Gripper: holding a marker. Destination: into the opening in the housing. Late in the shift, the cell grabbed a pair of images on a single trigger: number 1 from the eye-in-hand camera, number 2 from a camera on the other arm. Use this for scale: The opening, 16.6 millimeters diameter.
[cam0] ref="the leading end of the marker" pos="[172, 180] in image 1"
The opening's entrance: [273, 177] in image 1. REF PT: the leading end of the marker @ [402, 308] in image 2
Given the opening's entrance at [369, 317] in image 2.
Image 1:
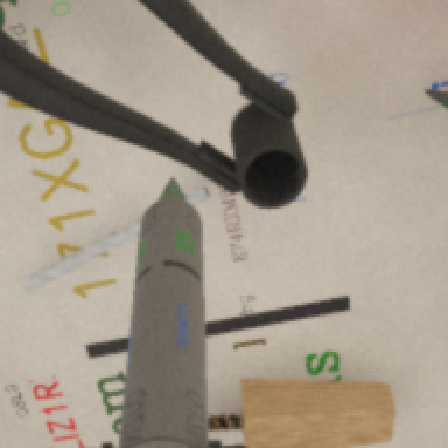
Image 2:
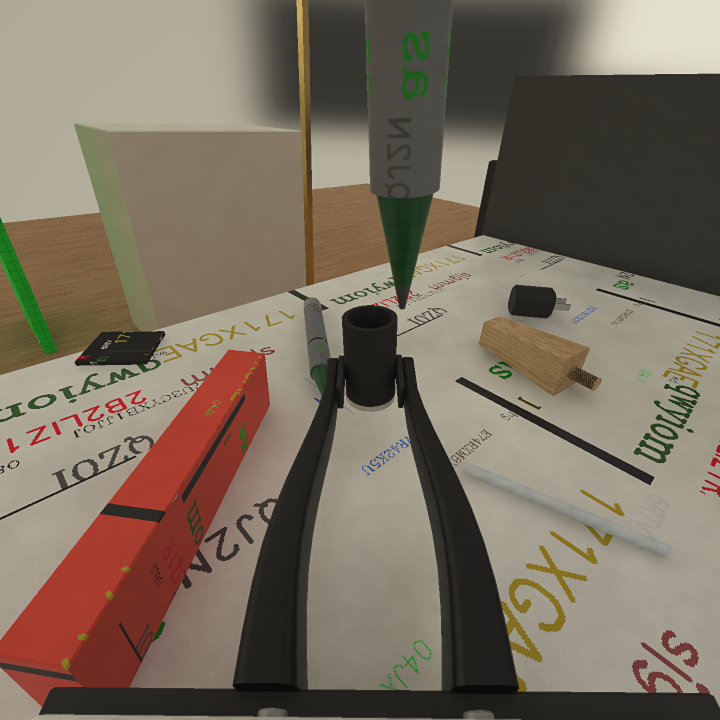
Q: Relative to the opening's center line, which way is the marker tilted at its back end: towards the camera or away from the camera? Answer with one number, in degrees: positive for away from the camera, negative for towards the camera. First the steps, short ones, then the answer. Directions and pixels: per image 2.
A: If it were straight, the marker would be seen about 64° from end-on
It's seen about 61° from end-on
Its back end leans 64 - 61 = 3° towards the camera, so its leading end points away from the camera
Answer: -3
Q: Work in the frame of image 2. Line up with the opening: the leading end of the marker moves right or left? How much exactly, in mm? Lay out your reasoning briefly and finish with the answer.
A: Leading end at [402, 308], opening at [369, 317]
Gap along the axis ≈ 18.2 mm
Pushed straight in, it lands at [400, 362]
Its miss has a component of 30.7 px right
Scale that way ≈ 3.0 px/mm
Offset = 30.7 / 3.0 = 10.2 mm
Answer: Left, 10.2 mm
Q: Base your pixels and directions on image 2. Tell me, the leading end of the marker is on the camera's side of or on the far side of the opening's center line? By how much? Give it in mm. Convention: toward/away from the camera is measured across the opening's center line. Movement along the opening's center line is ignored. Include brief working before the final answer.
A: Image 2: leading end at [402, 308], opening at [369, 317]
Image 1: leading end at [172, 180], opening at [273, 177]
Let g be the gap along the axis, d the offset away from image 2's camera, and s the offset to the right in image 2
s ≈ 10.2 mm
In image 2 it looks 2.4 mm out along the axis: 0.89 g + 0.46 d - 0.02 s = 2.4
In image 1 it looks -26.4 mm across the axis (right is positive): 0.63 d - 0.78 s = -26.4
Solving: g = 18.1 mm, d = -29.3 mm
Answer: Camera's side, 29.3 mm
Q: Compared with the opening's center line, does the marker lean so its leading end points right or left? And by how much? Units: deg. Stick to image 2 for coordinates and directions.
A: Right, 1 degree
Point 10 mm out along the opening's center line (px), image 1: [276, 192]
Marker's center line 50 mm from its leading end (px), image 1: [170, 263]
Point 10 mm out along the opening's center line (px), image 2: [369, 291]
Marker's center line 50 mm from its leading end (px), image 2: [406, 88]
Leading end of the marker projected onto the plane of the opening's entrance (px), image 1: [171, 153]
